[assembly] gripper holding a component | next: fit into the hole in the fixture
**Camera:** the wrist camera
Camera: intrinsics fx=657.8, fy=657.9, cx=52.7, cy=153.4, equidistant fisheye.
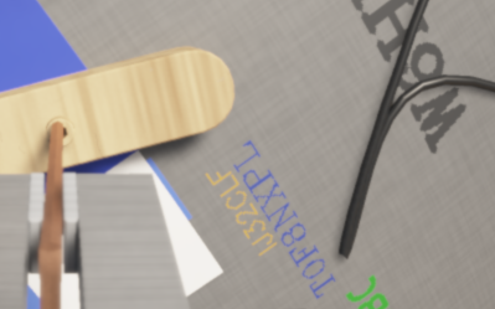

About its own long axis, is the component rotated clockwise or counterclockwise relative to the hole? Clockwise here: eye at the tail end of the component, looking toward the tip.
Clockwise
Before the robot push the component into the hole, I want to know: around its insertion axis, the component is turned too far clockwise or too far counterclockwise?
Too far clockwise
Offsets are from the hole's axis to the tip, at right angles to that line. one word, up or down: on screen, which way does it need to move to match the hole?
down
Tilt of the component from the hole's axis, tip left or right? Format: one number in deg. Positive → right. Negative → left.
1.0
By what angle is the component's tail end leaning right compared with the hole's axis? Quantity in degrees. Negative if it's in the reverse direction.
-1.0
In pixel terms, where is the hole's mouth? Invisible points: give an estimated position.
[60, 133]
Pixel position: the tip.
[57, 126]
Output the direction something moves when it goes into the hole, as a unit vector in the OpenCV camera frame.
[0.00, -0.23, 0.97]
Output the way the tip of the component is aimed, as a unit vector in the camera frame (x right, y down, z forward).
[0.02, -0.24, 0.97]
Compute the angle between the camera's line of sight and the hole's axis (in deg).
11.6°
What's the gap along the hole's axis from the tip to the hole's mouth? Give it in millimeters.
Hard to tell from nearly end-on: about 0 to 10 mm. A look from the side would settle it.
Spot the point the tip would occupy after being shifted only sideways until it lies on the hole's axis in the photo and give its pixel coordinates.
[60, 133]
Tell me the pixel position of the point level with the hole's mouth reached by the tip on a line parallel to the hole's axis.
[57, 126]
